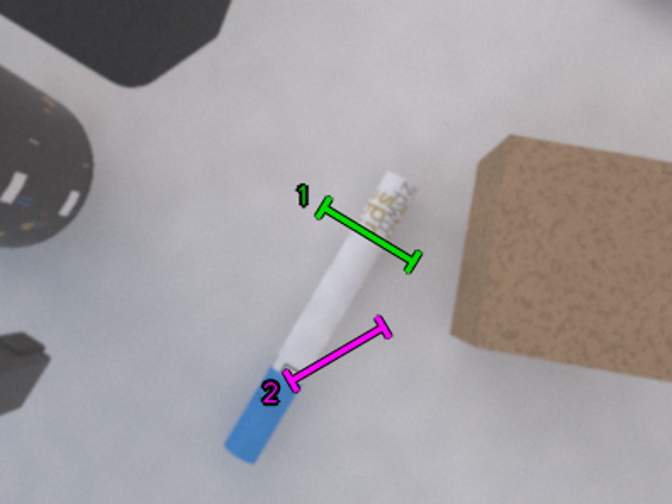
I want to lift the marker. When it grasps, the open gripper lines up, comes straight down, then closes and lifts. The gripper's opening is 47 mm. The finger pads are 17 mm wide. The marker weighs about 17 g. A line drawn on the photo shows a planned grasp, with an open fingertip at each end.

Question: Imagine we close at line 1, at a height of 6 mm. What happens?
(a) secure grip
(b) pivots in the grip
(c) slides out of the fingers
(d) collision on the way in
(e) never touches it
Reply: a
